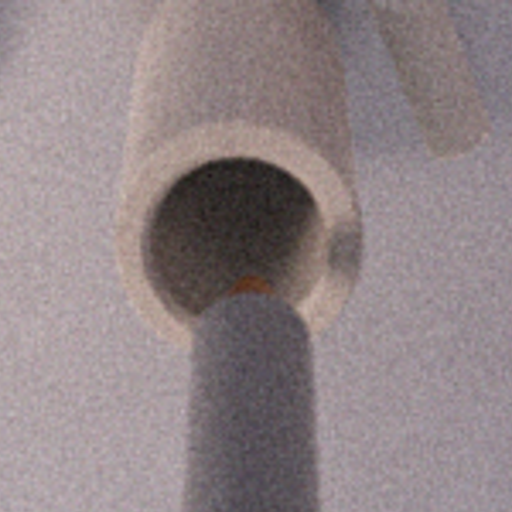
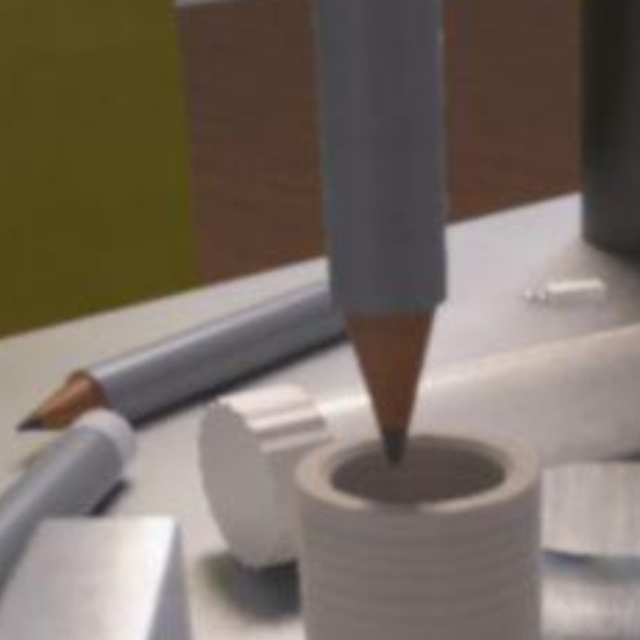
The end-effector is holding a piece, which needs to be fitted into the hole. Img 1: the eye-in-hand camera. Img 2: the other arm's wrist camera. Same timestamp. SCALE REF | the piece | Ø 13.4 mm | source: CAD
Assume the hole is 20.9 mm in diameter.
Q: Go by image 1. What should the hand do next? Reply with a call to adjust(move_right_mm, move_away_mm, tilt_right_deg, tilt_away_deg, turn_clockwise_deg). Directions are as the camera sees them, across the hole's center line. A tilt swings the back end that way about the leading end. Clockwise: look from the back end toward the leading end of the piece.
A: adjust(-1.5, -2.4, 0, 0, 0)
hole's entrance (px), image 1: [238, 249]
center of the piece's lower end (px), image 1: [251, 272]
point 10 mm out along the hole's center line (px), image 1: [238, 287]
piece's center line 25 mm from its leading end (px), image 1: [251, 375]
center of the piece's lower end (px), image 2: [395, 463]
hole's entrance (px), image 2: [417, 468]
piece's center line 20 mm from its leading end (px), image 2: [388, 293]
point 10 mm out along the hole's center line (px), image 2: [414, 385]
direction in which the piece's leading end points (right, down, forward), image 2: [0.01, 0.87, 0.49]
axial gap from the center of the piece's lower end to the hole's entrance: 1.1 mm
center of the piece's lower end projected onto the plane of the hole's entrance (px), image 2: [395, 471]
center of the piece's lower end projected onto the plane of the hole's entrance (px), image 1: [251, 268]
